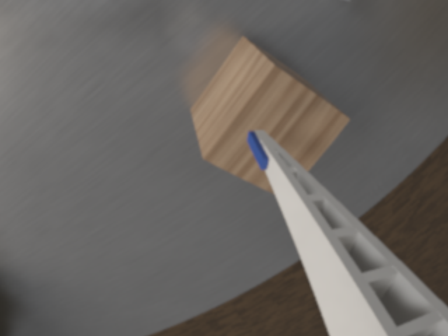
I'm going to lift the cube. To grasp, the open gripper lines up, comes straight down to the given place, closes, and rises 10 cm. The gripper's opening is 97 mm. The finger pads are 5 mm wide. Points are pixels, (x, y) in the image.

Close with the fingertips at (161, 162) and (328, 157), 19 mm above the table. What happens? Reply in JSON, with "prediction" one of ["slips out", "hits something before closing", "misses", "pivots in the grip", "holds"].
{"prediction": "slips out"}
